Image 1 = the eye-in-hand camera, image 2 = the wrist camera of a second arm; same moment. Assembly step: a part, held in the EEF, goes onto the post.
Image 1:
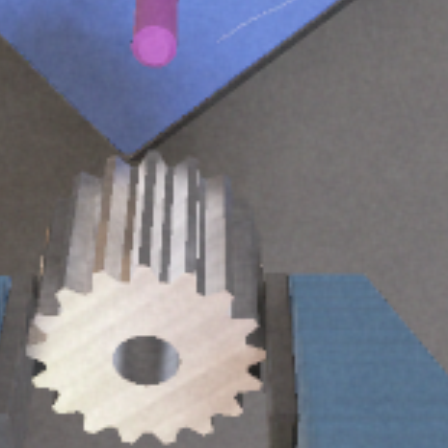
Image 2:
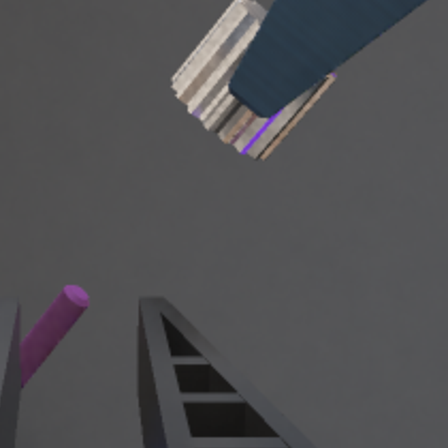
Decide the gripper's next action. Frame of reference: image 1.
Move the part 1 mm left. Then slide it straight on.
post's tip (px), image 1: [154, 50]
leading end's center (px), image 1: [154, 241]
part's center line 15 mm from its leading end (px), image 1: [147, 337]
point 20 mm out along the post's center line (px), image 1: [149, 128]
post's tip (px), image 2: [79, 292]
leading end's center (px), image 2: [219, 118]
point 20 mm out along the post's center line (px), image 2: [141, 215]
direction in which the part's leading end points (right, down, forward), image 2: [-0.58, 0.70, 0.41]
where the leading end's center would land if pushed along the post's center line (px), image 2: [82, 290]
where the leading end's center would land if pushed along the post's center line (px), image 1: [163, 51]
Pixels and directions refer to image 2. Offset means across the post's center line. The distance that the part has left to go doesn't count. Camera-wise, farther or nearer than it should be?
Farther
